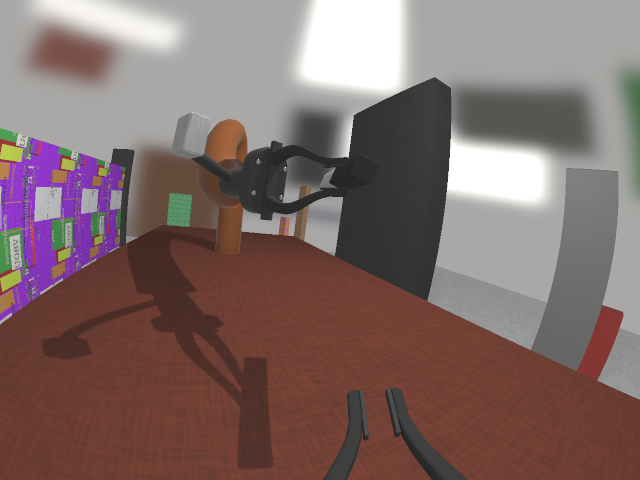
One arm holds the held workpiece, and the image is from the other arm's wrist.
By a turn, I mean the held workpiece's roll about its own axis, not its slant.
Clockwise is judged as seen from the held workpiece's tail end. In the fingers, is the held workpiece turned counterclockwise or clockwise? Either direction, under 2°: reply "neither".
counterclockwise
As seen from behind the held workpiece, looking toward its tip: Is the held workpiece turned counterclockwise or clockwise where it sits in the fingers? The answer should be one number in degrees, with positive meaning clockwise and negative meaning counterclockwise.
-18
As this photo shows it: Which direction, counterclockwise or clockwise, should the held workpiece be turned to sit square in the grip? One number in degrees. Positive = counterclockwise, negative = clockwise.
+18
